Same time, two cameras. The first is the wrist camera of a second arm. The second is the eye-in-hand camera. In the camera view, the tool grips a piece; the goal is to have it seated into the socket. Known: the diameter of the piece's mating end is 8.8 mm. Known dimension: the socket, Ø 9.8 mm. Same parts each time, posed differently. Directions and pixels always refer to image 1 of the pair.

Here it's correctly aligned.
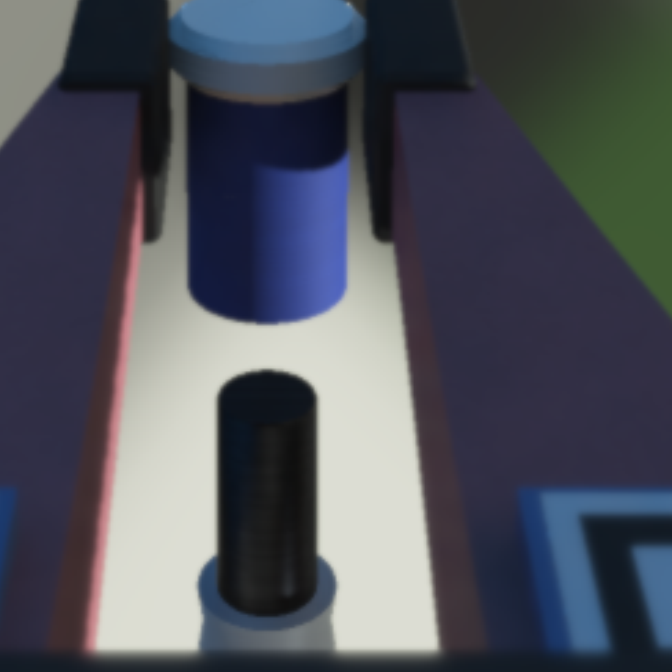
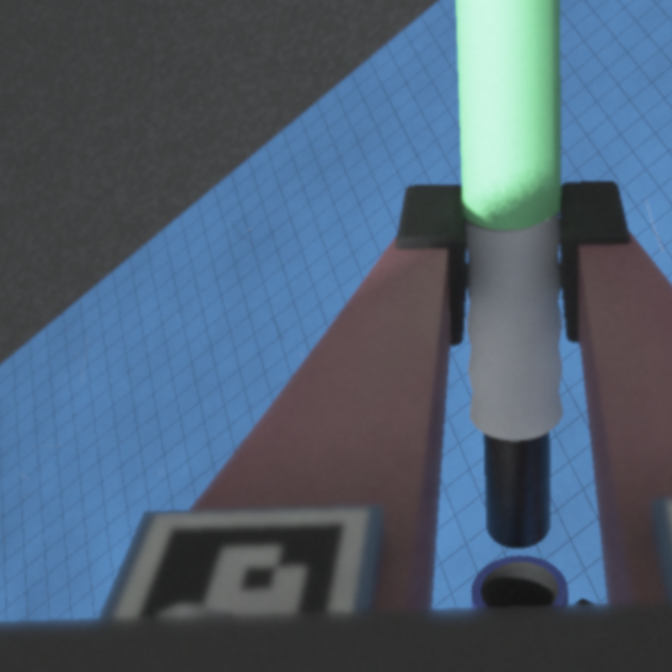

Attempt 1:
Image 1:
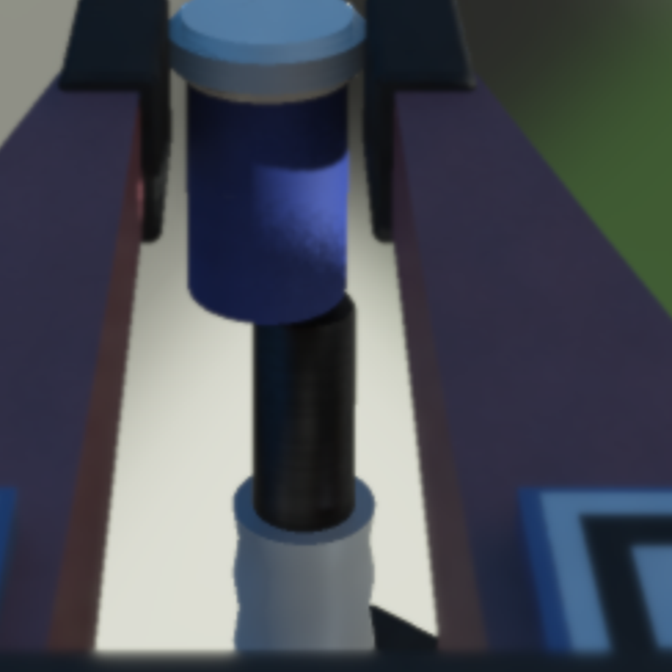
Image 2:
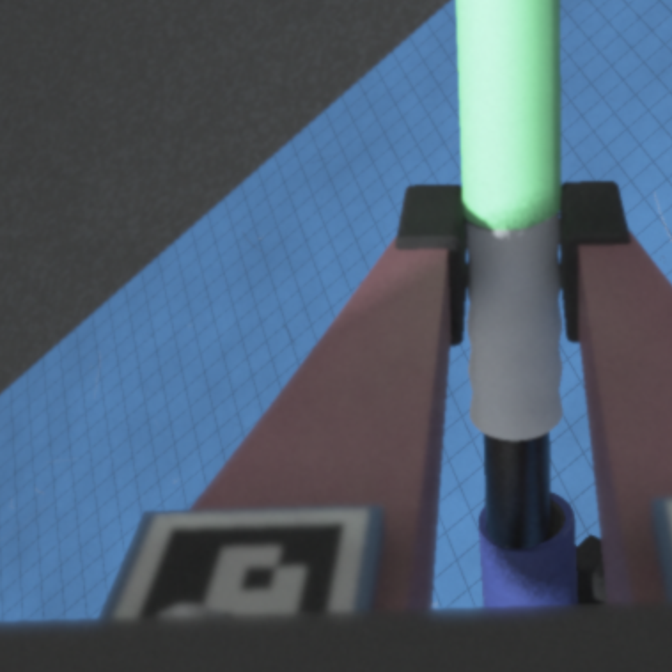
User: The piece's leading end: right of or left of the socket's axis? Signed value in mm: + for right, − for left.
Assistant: 3.1
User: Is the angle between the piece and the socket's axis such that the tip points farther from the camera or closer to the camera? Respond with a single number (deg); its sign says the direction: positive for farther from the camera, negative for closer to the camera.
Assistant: 2
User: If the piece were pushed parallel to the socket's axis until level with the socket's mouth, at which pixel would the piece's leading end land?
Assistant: (303, 290)

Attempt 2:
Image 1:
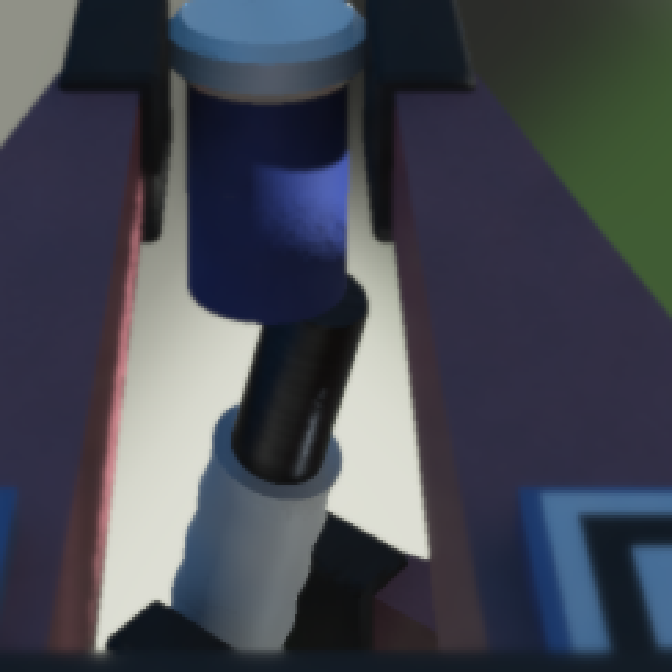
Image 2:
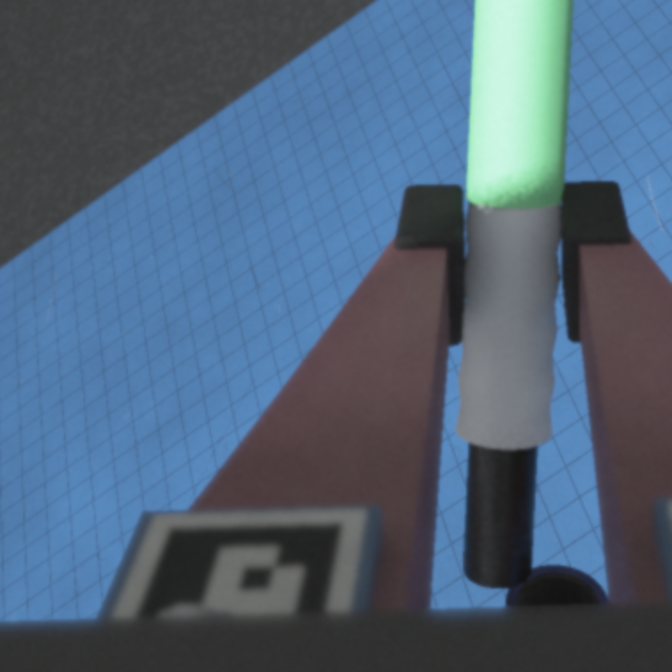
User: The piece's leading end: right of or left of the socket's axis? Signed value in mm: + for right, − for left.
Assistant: 4.7
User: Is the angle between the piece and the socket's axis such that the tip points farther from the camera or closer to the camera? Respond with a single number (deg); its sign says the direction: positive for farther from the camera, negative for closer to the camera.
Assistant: -11
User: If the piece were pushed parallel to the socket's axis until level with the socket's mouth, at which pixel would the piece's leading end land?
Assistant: (322, 248)

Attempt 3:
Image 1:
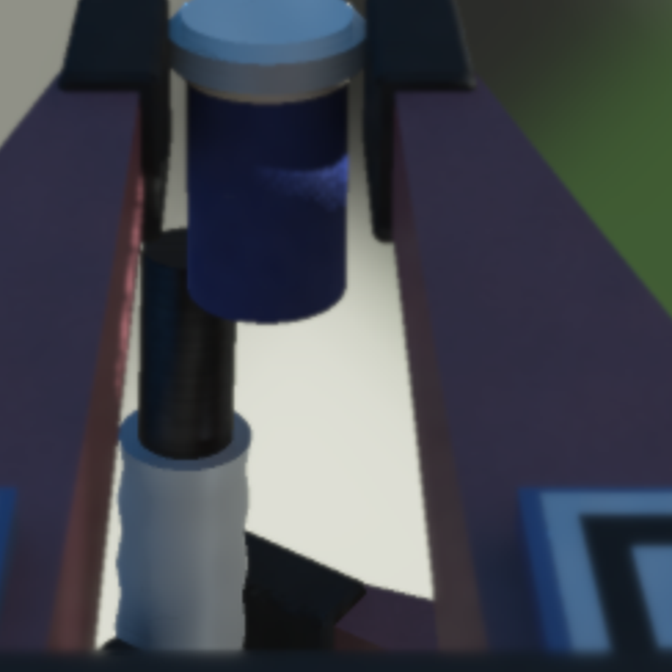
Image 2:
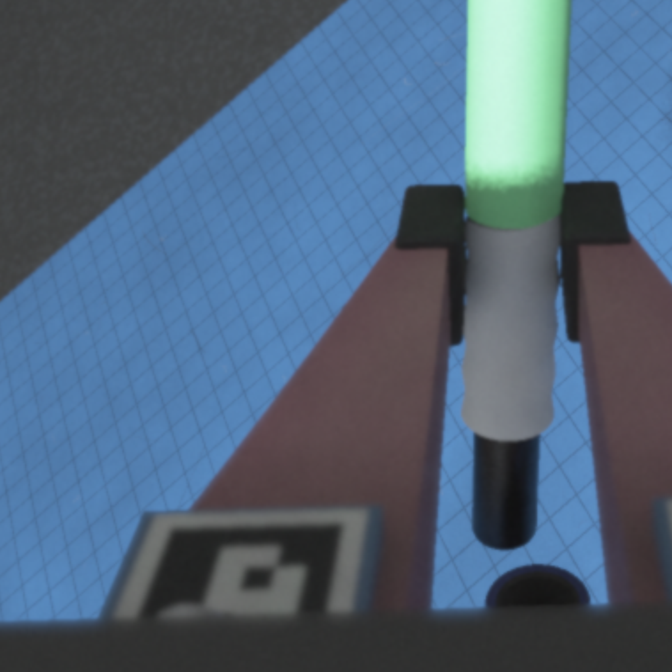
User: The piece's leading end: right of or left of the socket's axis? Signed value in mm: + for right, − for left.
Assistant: -6.7
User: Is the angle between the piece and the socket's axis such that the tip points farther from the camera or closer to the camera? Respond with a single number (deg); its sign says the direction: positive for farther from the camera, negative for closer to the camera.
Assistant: 2
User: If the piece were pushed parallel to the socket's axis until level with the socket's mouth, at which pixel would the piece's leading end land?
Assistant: (189, 228)

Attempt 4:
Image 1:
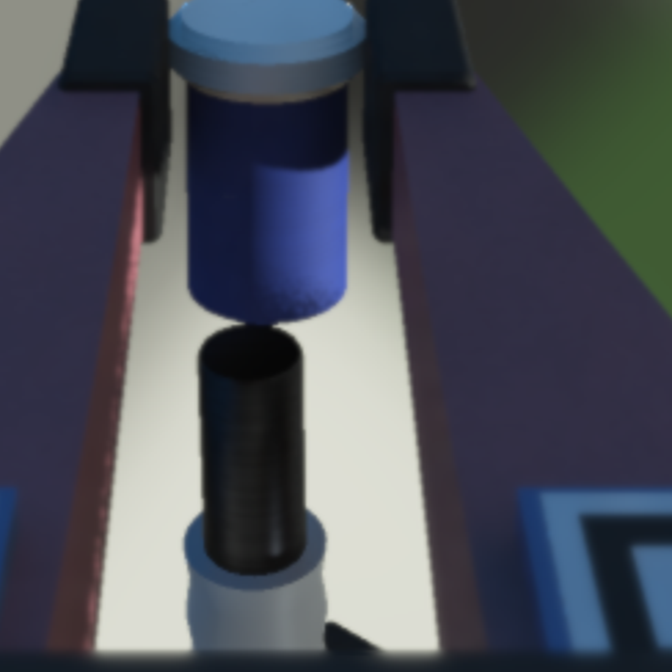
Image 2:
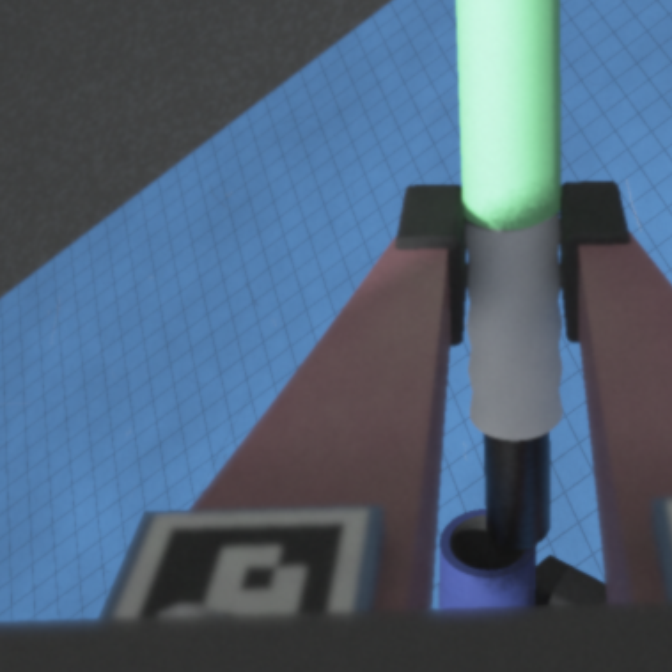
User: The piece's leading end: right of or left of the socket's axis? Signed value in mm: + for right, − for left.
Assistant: -1.4
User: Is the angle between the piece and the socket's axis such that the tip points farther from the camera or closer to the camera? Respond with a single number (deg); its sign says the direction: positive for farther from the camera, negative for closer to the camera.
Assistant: -2
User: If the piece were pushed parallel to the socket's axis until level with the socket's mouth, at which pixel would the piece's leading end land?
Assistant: (250, 308)
